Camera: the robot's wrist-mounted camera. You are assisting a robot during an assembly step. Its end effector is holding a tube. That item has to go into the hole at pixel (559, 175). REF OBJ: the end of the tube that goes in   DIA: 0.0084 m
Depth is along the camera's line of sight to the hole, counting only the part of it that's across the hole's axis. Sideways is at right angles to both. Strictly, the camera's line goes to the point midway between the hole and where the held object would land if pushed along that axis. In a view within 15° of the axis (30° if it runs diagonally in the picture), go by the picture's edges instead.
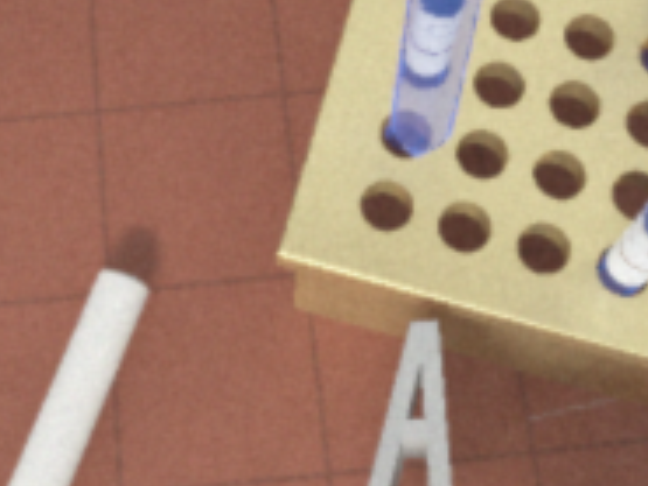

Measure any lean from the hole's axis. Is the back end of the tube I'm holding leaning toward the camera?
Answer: No.
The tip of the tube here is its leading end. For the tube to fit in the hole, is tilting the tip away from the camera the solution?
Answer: Yes
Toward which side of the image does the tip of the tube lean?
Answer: Right
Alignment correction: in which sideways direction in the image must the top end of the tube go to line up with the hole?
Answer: Right
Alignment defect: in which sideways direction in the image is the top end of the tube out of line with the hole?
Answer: Left
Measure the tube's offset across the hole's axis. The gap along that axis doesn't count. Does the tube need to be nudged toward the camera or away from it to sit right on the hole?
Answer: Away from it
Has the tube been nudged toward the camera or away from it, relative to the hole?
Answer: Toward it
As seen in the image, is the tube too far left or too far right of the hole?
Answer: Too far left
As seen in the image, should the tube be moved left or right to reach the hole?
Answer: Right
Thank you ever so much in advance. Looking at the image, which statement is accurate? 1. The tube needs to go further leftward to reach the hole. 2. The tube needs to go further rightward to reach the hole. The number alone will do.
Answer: 2
